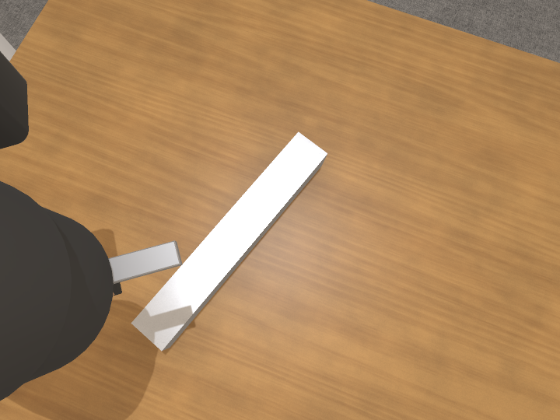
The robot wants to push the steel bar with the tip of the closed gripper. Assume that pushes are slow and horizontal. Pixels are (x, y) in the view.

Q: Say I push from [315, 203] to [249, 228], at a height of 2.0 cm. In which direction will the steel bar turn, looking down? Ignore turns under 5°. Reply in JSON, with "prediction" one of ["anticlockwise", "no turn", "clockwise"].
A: {"prediction": "anticlockwise"}
